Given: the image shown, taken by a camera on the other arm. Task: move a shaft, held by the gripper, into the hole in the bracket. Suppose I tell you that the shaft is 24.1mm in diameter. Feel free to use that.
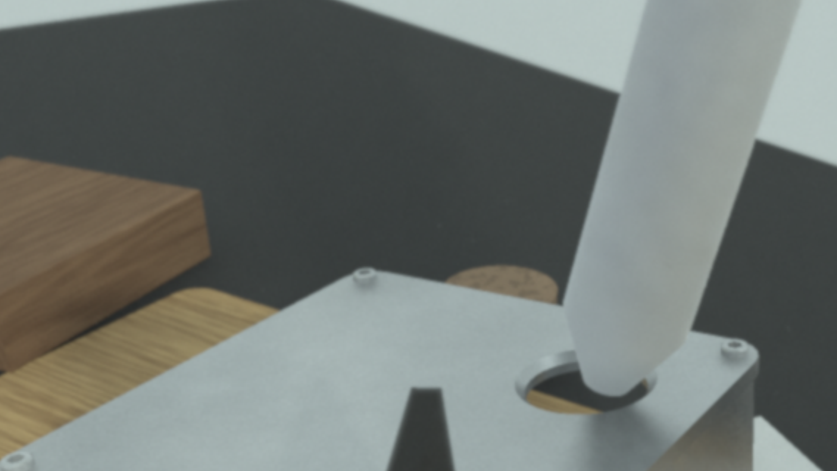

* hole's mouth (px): [585, 379]
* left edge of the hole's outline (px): [524, 383]

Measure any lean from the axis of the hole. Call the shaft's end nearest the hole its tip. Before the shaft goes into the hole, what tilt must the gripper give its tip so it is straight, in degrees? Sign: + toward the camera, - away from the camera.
+4.8°

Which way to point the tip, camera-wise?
Toward the camera.

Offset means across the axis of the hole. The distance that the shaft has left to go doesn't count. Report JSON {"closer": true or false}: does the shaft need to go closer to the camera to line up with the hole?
{"closer": false}

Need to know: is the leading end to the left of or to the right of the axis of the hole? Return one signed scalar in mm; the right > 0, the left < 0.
3.9

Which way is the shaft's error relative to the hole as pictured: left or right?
Right
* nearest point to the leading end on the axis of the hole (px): [585, 366]
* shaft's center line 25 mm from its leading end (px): [641, 269]
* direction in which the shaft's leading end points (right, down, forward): [-0.26, 0.82, 0.51]
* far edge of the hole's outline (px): [584, 352]
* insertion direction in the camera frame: [0.04, 0.89, 0.46]
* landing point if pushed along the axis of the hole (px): [606, 396]
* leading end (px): [606, 382]

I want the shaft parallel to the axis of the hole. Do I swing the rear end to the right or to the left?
left

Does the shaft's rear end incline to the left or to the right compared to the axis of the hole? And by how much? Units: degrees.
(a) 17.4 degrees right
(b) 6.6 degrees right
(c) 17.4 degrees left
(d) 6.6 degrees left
a
